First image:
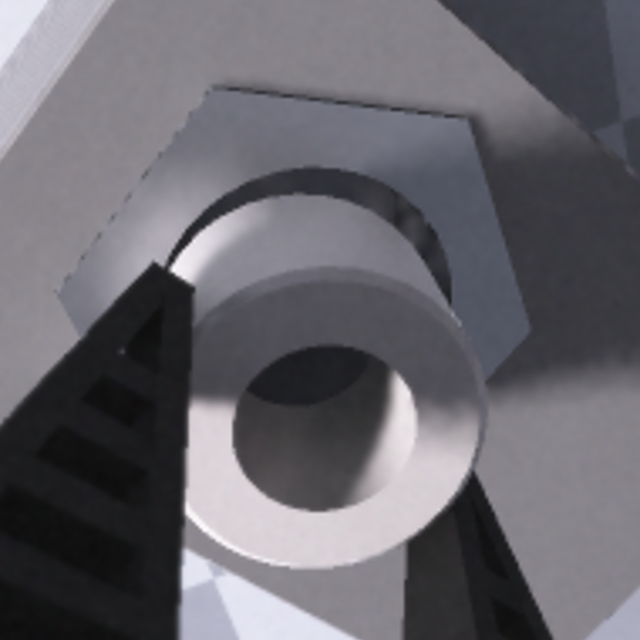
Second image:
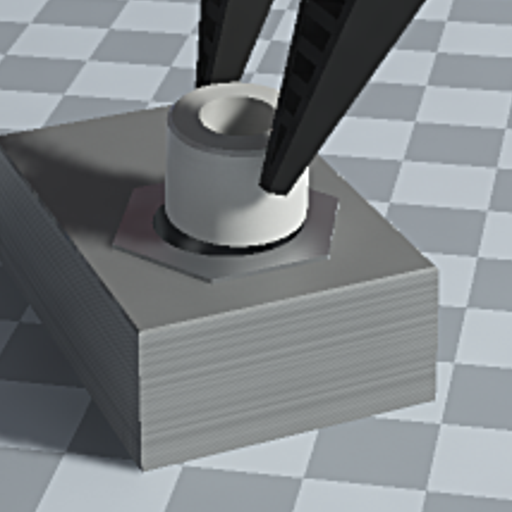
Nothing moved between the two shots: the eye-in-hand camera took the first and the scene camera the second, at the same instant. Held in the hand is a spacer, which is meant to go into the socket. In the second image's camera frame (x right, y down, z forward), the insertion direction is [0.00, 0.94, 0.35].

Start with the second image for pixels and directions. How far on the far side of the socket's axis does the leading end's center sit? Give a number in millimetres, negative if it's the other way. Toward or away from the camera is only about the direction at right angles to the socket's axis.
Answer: 0.0
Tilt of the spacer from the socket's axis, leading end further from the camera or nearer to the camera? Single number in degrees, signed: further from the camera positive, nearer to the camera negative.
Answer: +6
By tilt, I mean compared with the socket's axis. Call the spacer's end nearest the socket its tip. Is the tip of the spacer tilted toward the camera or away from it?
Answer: away
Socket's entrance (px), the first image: x=306, y=313
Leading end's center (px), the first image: x=298, y=334
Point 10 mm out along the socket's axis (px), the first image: x=324, y=352
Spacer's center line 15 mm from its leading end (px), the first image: x=313, y=390
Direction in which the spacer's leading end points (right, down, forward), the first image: [-0.14, -0.46, 0.88]
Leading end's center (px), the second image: x=236, y=206
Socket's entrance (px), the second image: x=228, y=220
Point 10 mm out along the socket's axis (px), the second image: x=227, y=181
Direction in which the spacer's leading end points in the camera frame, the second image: [-0.04, 0.90, 0.44]
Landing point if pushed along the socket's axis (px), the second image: x=236, y=220
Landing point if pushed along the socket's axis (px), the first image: x=293, y=321
